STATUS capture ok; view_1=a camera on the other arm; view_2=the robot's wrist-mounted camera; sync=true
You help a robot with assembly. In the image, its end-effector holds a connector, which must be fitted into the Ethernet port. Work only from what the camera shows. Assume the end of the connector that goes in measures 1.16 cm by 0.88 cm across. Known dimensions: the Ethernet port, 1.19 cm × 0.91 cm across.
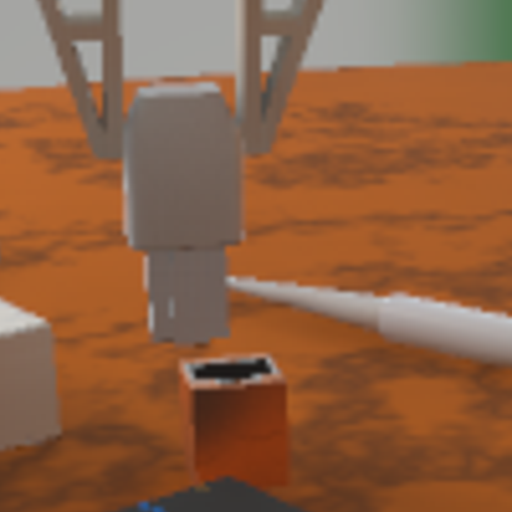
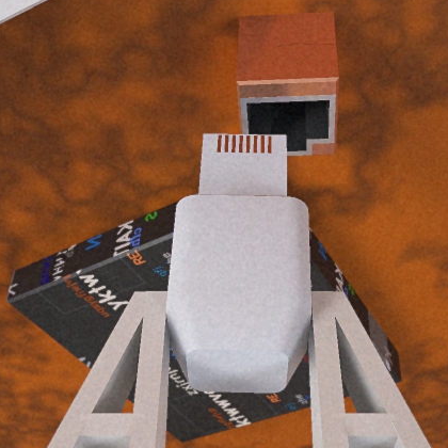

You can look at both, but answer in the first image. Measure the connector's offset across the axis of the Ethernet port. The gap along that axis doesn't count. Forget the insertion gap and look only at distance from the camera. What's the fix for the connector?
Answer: Move it away from the camera.
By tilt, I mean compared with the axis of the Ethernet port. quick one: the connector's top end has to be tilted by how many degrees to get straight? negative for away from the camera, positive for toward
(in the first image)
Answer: -2°
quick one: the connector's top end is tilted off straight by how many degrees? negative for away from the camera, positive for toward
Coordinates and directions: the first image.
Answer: +2°
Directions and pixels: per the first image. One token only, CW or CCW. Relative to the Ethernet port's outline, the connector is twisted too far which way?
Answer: CW
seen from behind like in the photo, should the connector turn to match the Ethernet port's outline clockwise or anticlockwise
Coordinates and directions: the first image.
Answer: anticlockwise
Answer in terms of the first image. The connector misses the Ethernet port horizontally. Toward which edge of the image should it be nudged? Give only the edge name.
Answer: right
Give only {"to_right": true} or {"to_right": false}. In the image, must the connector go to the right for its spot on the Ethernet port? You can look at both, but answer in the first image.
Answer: {"to_right": true}
